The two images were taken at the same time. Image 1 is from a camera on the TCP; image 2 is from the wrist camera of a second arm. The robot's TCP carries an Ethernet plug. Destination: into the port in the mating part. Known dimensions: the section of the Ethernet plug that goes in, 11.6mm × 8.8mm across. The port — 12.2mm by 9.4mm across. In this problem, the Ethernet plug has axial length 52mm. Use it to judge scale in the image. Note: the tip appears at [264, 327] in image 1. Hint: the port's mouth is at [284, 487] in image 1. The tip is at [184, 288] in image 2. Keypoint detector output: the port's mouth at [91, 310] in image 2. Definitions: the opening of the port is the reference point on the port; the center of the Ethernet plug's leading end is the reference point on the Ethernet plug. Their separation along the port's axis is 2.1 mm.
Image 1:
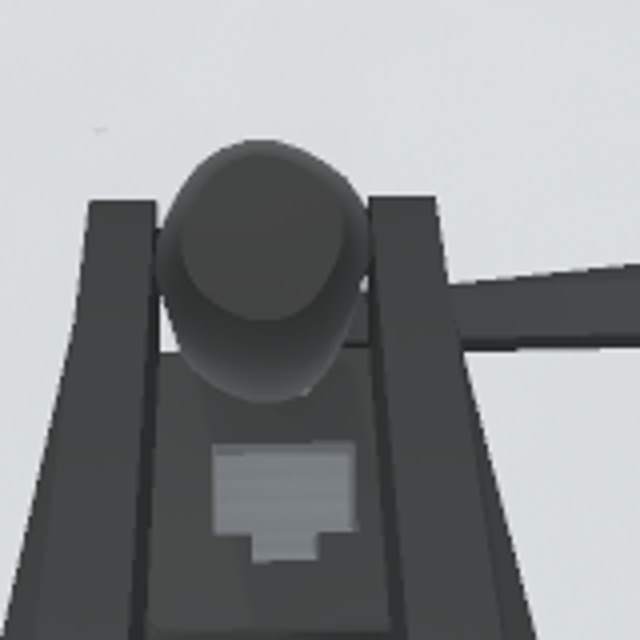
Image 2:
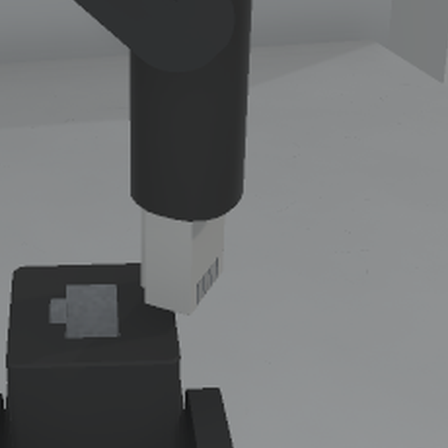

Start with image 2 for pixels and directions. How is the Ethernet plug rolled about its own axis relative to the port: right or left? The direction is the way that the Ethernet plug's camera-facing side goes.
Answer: left
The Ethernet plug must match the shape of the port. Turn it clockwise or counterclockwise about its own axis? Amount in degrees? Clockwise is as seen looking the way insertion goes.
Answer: 29 deg counterclockwise
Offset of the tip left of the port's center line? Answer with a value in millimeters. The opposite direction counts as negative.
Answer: -12.9
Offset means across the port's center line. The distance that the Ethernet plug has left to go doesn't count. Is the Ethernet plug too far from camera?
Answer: Yes
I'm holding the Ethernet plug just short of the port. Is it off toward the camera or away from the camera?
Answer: It's off away from the camera.
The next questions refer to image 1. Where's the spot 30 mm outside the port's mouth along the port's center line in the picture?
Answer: [286, 468]
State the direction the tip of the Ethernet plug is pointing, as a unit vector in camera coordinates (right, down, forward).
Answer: [-0.01, 0.36, 0.93]
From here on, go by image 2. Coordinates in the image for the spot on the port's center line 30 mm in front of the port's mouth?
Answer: [86, 115]
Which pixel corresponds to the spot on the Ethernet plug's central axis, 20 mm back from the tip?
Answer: [187, 161]
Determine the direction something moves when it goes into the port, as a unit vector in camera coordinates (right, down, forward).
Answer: [0.03, 0.88, 0.47]
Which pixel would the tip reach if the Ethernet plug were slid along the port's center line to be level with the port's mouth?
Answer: [184, 300]
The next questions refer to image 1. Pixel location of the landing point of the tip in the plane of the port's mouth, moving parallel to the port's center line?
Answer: [264, 330]
